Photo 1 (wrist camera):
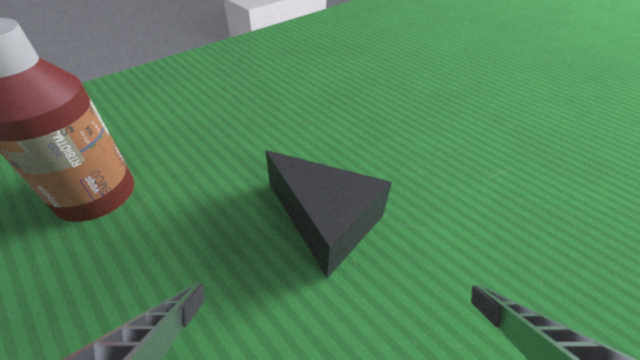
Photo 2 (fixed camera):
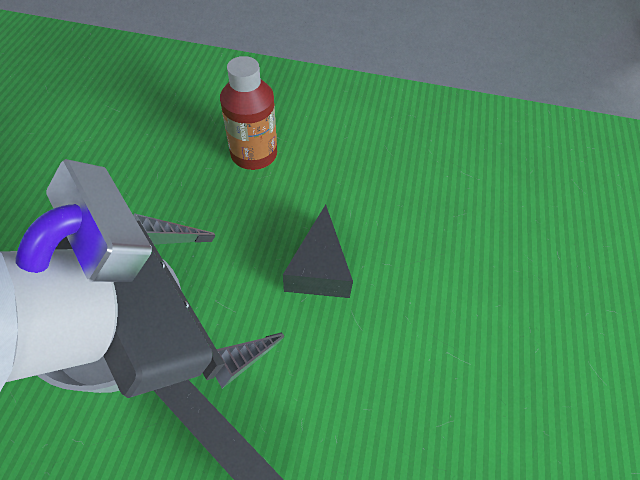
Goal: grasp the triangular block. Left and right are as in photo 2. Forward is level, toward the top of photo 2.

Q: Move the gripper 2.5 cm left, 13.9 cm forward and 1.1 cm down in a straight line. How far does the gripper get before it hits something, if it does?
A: All the way
